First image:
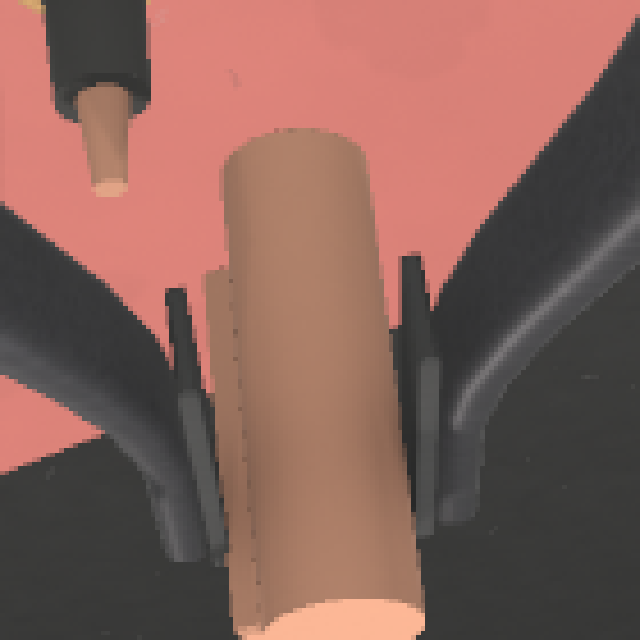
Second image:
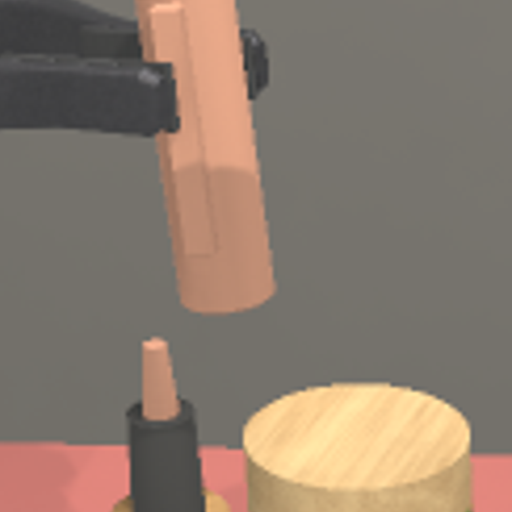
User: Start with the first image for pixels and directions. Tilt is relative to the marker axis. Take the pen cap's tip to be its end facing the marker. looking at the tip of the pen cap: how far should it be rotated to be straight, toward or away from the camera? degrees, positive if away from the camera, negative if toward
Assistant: -3.6°
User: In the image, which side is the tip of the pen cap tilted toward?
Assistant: Right
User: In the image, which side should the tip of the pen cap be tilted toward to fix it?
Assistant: Left
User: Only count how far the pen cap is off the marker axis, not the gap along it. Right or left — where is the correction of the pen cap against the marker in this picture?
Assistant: Left
